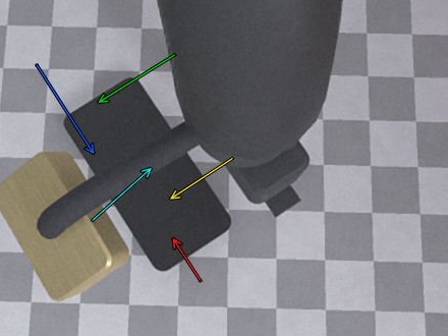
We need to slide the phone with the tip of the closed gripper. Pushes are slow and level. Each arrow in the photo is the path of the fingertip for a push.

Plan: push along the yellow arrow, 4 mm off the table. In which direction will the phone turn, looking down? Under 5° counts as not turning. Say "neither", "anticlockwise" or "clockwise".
clockwise
